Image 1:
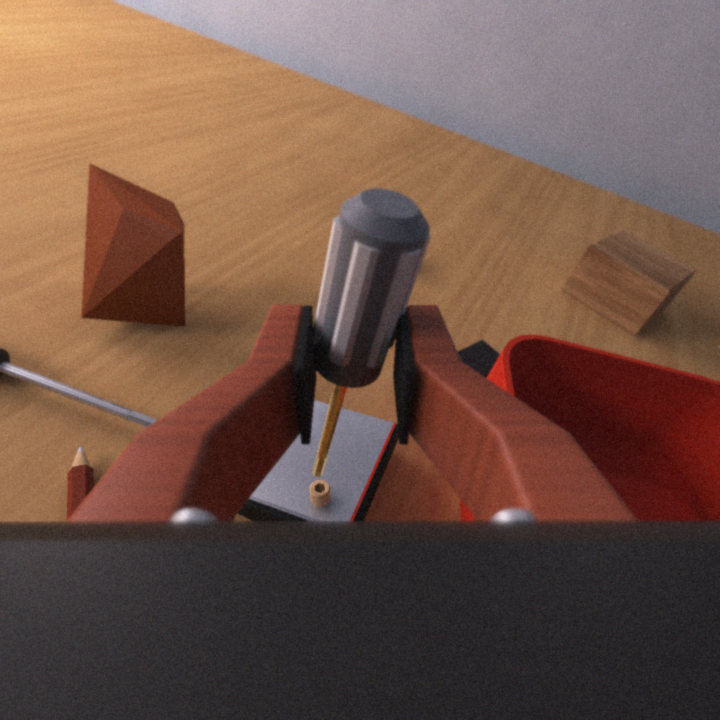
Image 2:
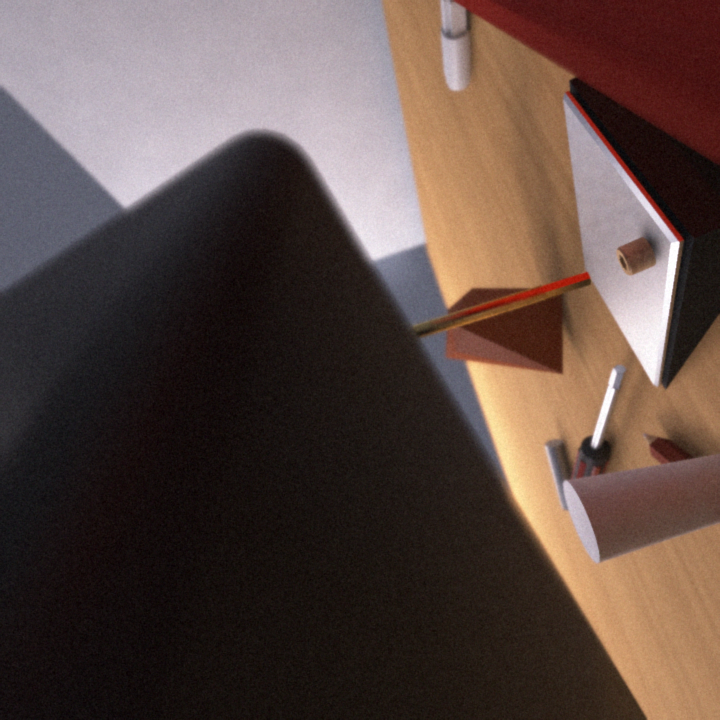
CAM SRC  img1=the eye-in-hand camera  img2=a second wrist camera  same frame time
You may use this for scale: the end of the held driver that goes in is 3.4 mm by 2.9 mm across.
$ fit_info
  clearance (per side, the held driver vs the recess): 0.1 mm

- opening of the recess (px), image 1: [319, 487]
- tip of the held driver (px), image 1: [317, 473]
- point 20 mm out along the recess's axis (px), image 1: [316, 446]
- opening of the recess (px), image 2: [622, 262]
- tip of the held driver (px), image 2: [588, 277]
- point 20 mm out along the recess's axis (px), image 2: [530, 301]
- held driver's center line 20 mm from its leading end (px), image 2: [498, 306]
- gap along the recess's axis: 0.0071 m
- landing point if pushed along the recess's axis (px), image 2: [622, 263]
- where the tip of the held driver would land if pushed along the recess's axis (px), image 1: [318, 487]
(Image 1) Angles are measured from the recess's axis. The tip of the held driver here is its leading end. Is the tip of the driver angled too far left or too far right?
Too far left
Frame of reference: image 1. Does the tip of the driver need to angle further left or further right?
Further right
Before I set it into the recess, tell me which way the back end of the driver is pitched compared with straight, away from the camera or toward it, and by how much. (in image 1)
Toward the camera by 6°
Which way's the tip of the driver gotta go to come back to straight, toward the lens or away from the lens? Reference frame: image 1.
Toward
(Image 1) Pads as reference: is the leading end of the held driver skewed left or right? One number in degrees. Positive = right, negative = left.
-11
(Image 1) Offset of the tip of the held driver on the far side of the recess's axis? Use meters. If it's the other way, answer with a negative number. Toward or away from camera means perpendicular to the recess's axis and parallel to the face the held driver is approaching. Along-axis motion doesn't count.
0.0003
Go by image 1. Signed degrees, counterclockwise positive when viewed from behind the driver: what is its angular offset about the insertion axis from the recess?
+21
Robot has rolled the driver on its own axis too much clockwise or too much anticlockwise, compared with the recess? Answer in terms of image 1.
anticlockwise
